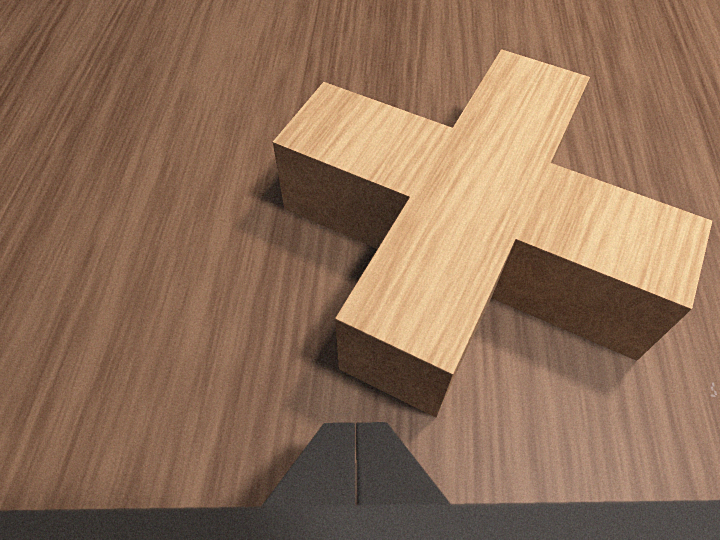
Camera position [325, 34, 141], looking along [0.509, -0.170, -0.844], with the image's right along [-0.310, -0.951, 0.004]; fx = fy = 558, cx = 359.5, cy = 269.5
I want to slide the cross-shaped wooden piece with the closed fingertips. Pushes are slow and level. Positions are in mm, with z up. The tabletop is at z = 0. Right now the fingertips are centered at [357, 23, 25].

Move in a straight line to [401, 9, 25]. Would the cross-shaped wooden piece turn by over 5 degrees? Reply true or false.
true
